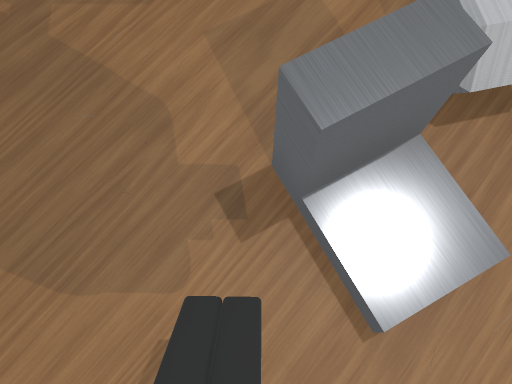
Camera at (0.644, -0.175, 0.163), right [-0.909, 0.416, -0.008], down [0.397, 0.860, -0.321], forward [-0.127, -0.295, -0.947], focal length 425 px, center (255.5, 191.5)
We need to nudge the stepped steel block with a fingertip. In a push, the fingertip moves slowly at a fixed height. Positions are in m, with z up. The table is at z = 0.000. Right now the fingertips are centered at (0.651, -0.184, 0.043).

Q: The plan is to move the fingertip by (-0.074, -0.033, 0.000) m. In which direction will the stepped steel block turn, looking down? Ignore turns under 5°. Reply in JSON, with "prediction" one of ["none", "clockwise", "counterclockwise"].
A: {"prediction": "clockwise"}

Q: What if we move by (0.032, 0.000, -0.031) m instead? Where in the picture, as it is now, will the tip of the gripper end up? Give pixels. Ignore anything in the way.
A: (143, 359)

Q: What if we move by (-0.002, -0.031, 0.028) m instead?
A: (170, 177)
